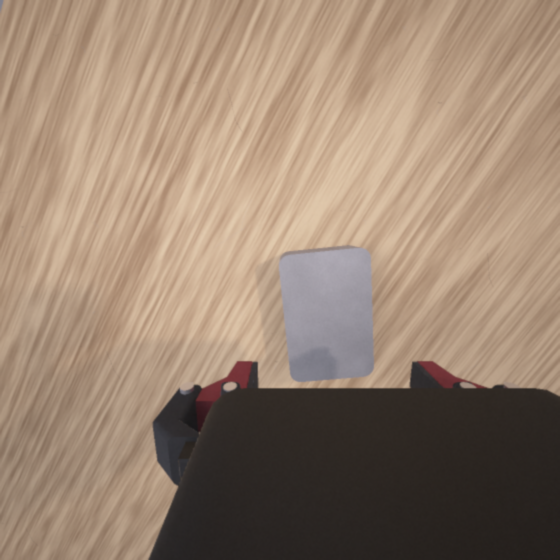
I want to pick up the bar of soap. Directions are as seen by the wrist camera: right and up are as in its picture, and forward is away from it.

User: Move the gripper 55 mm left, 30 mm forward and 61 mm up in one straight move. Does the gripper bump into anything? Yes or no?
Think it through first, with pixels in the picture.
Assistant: Path of the gripper's tip: (333, 373) to (224, 244)
Height above the table: 80 mm to 39 mm
Nothing is in the way.
Answer: No

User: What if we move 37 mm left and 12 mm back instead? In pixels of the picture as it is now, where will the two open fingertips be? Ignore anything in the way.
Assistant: (163, 385) and (332, 385)

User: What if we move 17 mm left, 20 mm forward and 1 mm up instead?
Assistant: (229, 356) and (356, 356)

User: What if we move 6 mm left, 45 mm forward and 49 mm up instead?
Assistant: (254, 268) and (361, 267)

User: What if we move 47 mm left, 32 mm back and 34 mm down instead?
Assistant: (98, 521) and (311, 523)
